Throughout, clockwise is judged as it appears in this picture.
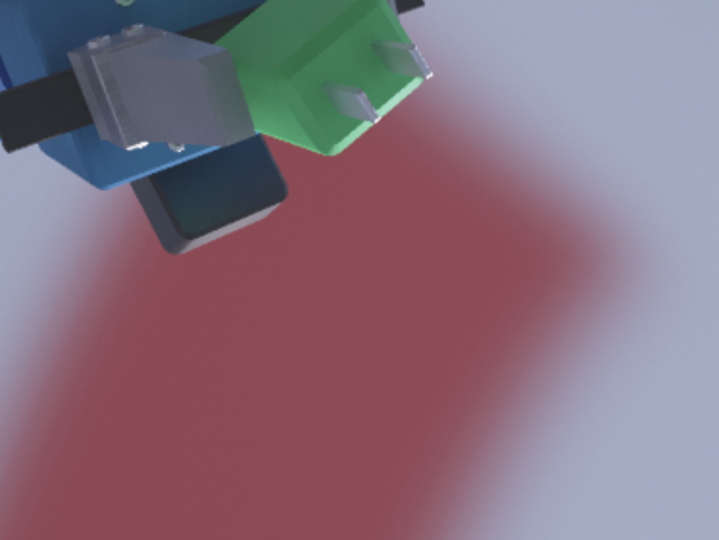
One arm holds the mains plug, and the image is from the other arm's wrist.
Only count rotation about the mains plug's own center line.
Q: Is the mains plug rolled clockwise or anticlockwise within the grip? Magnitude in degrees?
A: anticlockwise, 18.6°

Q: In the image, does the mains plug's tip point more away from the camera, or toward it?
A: toward

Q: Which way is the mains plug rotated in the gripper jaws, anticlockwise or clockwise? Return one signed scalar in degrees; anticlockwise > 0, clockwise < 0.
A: 18.6
